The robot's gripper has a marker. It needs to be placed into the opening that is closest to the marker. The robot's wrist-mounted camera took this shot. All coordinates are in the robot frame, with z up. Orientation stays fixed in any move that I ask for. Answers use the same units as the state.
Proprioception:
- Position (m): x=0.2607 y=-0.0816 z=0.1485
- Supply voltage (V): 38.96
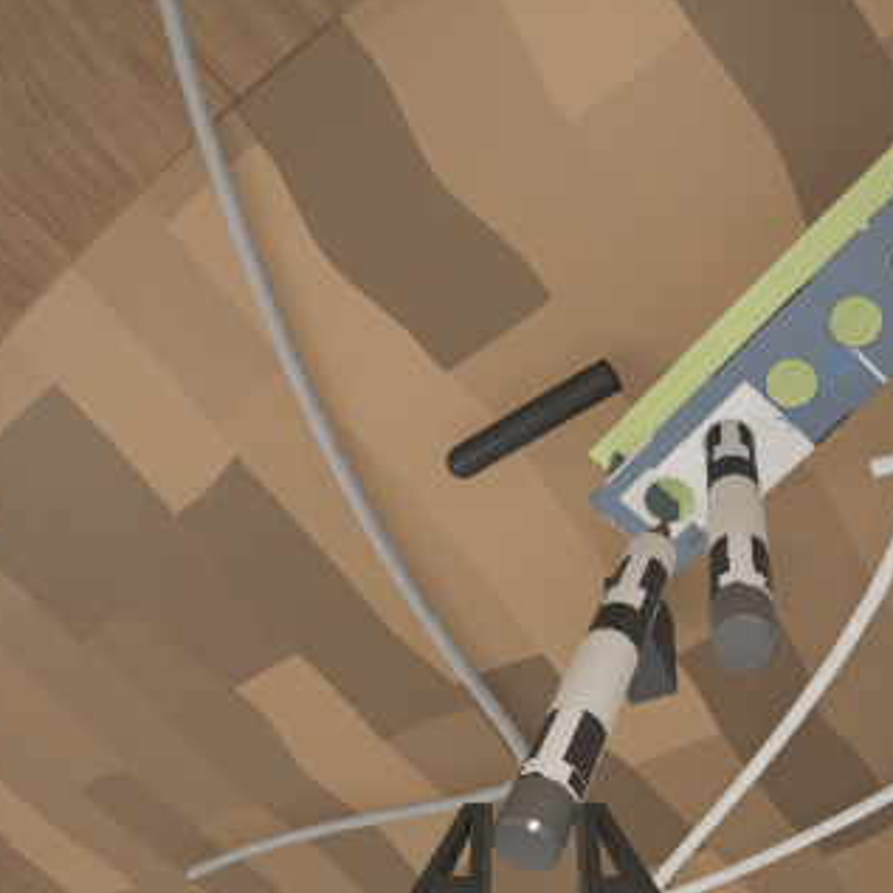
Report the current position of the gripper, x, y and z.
x=0.2607 y=-0.0816 z=0.1485
